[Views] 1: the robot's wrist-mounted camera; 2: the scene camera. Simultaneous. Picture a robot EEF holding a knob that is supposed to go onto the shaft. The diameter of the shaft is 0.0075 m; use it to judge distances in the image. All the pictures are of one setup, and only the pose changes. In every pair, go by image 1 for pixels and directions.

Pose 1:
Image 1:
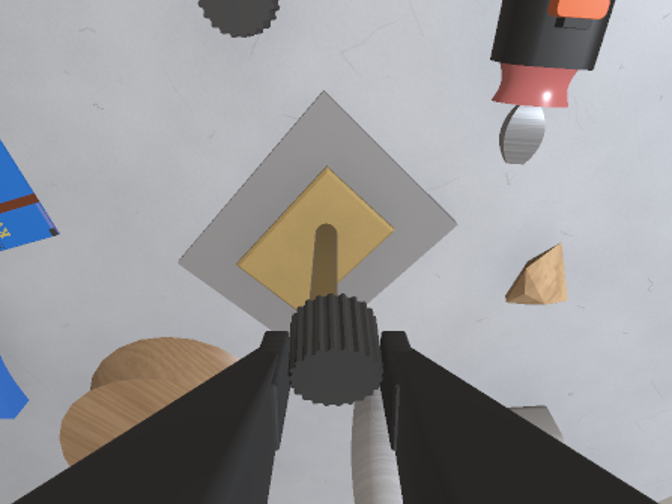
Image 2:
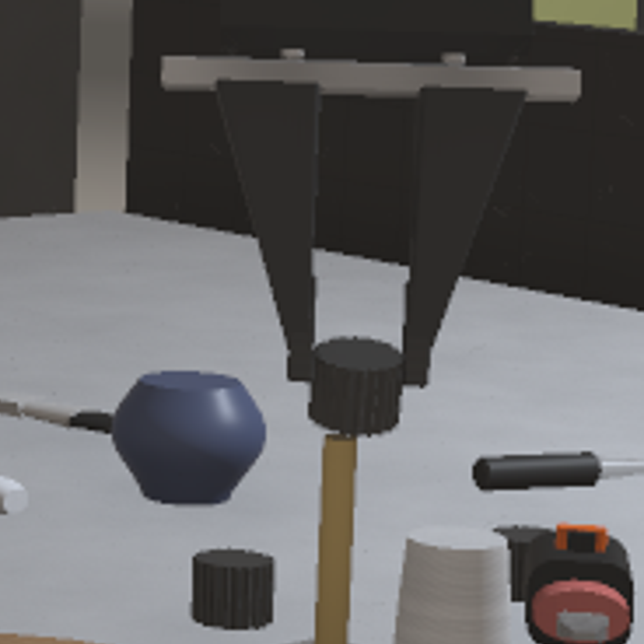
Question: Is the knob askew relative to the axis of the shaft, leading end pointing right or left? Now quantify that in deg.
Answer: 2° left
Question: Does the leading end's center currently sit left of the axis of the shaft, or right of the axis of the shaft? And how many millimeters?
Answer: 2.6 mm right
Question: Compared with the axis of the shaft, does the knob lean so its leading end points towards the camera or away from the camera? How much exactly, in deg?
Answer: 12° towards
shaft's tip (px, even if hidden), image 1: [322, 322]
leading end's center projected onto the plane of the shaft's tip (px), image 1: [333, 314]
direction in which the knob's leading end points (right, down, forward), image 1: [-0.03, -0.67, 0.74]
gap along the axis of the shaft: 3.9 mm

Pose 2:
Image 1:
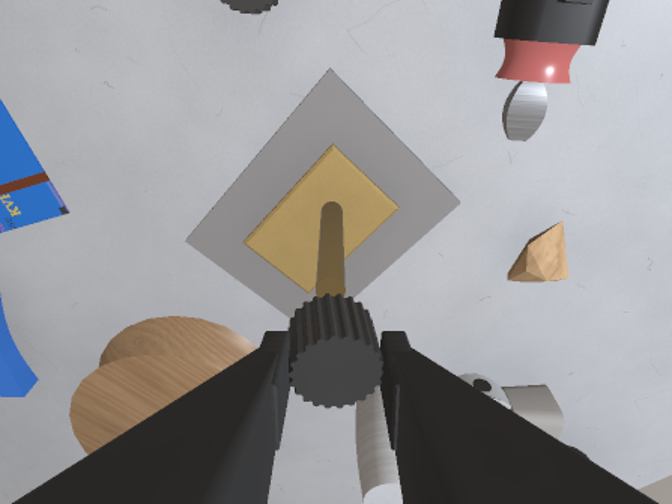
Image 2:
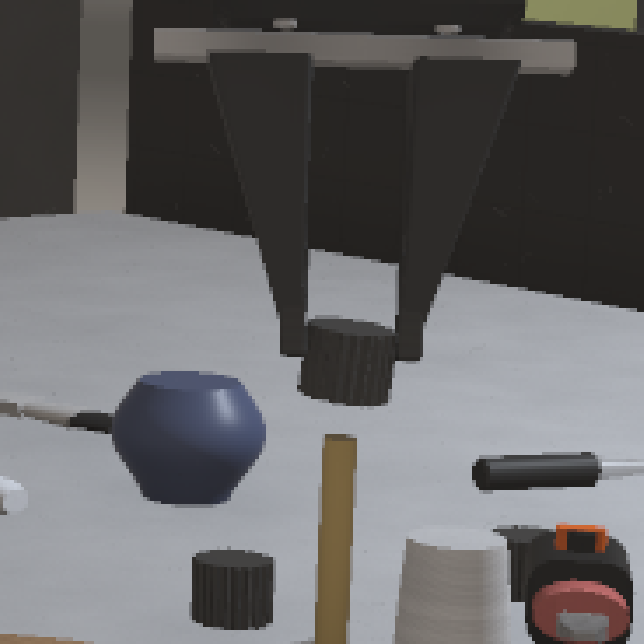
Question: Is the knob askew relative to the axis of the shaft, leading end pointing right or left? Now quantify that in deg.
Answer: 5° left
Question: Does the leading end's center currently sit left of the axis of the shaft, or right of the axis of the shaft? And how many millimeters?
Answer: 0.2 mm right
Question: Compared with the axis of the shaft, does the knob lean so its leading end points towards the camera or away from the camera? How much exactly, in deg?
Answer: 1° towards
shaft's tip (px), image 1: [330, 290]
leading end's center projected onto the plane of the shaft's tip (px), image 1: [330, 305]
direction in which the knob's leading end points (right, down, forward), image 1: [-0.10, -0.52, 0.85]
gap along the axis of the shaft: 10.1 mm

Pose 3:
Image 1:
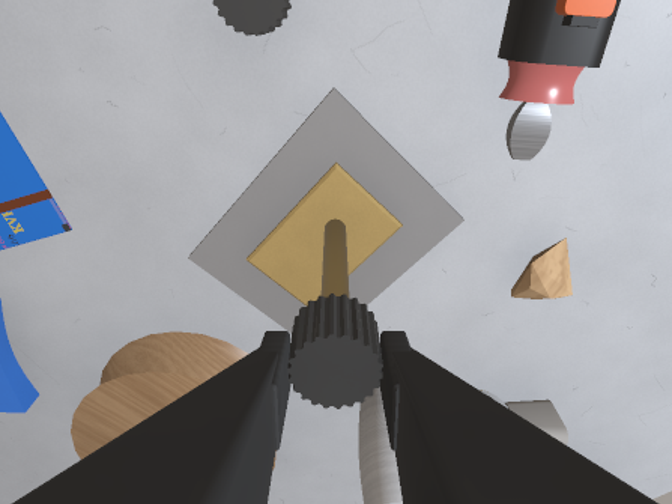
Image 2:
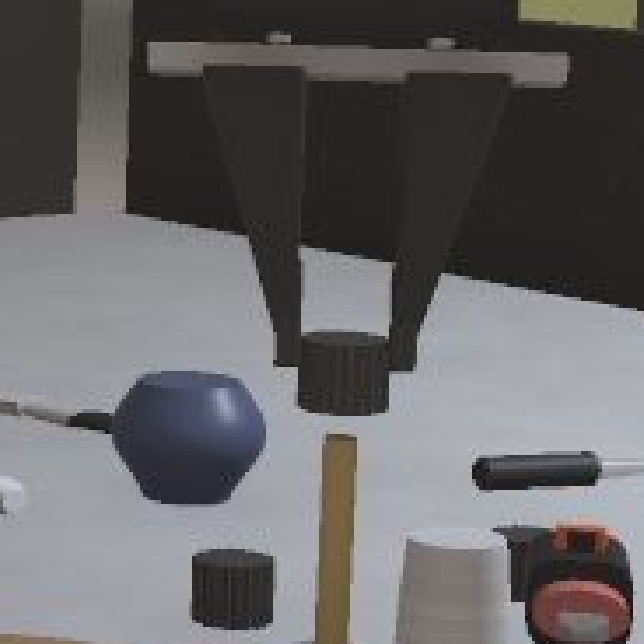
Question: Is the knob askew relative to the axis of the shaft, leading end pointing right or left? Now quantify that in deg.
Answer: 0°
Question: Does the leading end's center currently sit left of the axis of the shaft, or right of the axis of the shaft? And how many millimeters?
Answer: 0.0 mm
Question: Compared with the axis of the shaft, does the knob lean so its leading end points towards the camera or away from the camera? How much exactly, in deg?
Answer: 0°
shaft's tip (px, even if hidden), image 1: [335, 314]
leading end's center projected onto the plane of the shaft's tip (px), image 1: [335, 314]
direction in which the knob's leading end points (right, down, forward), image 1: [0.00, -0.50, 0.86]
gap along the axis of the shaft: 6.6 mm
